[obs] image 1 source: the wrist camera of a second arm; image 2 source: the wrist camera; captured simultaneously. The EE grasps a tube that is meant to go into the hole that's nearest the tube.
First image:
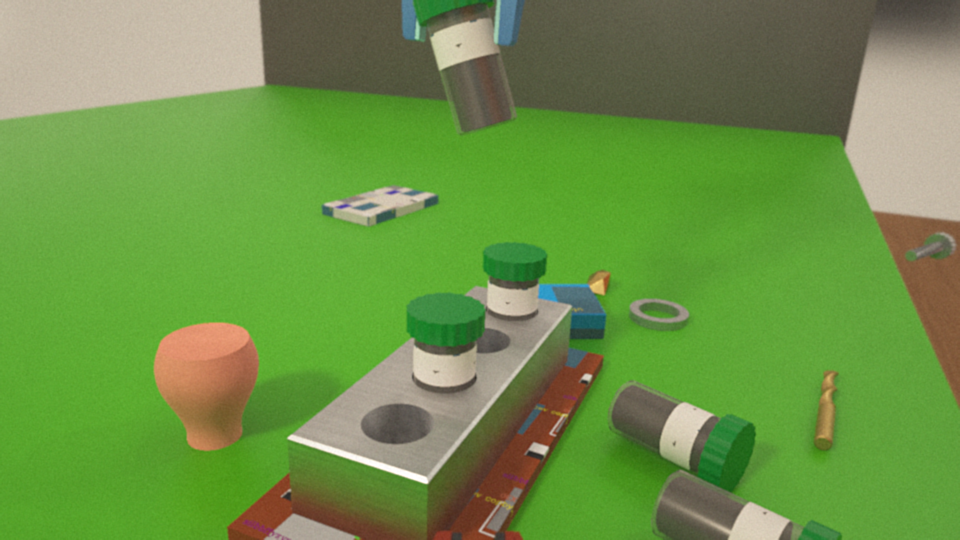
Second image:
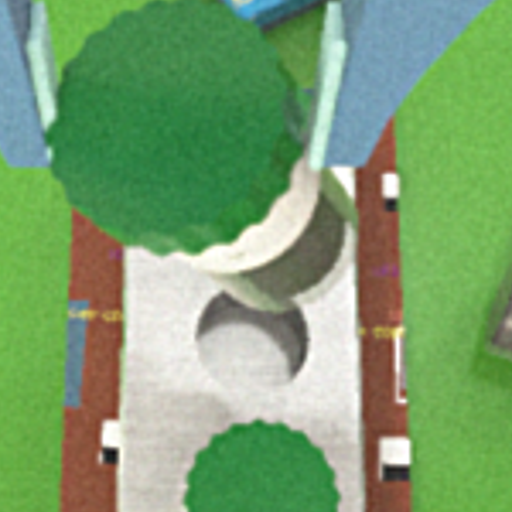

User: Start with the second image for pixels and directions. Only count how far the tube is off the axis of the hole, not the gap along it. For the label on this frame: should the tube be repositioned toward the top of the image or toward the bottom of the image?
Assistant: Top
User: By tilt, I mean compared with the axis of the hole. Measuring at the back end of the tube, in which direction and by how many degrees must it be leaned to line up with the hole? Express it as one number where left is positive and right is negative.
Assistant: -20°
